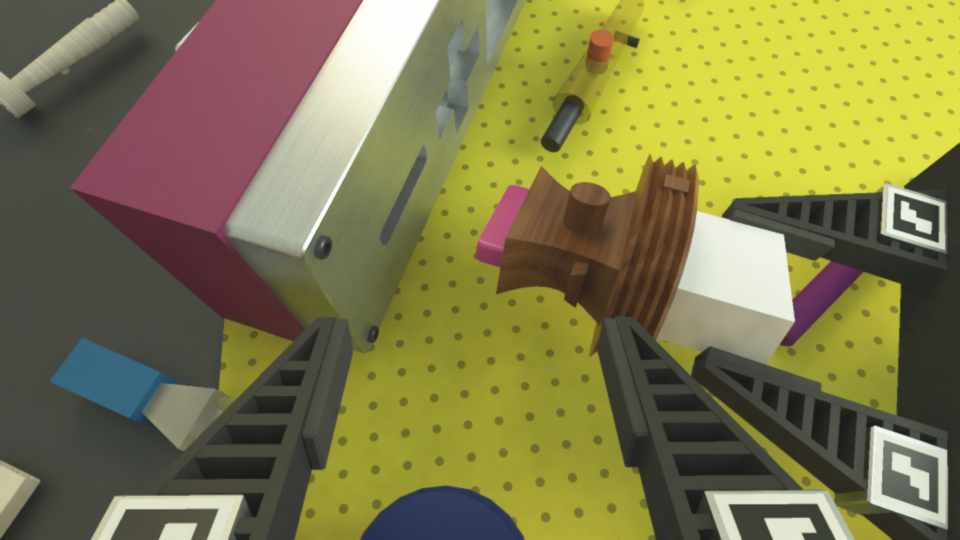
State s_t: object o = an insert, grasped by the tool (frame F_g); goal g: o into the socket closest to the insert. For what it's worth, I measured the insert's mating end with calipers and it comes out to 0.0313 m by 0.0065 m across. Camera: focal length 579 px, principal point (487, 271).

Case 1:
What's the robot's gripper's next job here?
Turn the insert 23° anticlockwise, as seen from its back end. Move the insert 1 mm away from the viewer. Then guide it straight in.

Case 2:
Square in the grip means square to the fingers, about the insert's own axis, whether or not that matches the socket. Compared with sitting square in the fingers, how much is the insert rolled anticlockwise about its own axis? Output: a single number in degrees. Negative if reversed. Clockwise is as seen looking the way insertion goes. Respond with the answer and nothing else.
-23

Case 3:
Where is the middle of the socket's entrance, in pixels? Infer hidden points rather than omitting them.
(404, 195)

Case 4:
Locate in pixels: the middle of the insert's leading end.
(493, 219)

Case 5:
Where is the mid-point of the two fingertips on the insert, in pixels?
(714, 283)

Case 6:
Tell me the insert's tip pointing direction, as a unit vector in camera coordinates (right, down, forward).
[-0.95, -0.28, 0.16]

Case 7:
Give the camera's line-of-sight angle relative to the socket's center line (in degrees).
71

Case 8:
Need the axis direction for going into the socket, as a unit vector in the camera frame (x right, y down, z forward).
[-0.95, -0.28, 0.16]

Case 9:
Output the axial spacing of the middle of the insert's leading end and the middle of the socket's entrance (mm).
27

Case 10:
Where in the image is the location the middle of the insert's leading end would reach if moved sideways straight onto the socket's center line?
(493, 220)

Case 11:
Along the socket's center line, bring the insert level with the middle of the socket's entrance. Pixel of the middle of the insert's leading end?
(403, 194)
